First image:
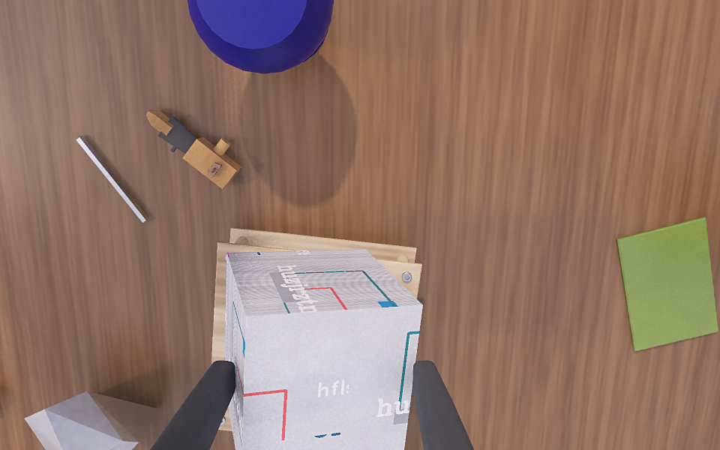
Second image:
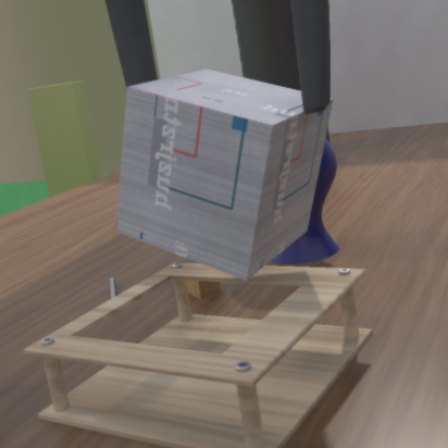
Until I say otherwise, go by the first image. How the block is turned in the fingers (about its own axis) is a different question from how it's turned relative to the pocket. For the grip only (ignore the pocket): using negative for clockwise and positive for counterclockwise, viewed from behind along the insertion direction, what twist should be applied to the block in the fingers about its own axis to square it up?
5°
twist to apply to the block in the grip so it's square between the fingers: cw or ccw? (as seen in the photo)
ccw
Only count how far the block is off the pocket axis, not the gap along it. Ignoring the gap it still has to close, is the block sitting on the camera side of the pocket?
Yes
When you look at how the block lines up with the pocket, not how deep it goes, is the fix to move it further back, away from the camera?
Yes
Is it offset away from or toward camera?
Toward
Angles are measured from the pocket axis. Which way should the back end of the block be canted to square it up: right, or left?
It should be canted left.
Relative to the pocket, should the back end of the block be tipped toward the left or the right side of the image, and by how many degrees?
Toward the left side, 19 degrees
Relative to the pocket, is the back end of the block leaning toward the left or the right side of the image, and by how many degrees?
Toward the right side, 19 degrees
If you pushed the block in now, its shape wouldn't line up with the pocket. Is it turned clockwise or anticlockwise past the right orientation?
It's turned anticlockwise past it.
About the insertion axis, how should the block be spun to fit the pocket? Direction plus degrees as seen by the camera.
CW 2°
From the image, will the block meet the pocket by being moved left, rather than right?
No
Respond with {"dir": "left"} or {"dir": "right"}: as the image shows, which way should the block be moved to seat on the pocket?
{"dir": "right"}
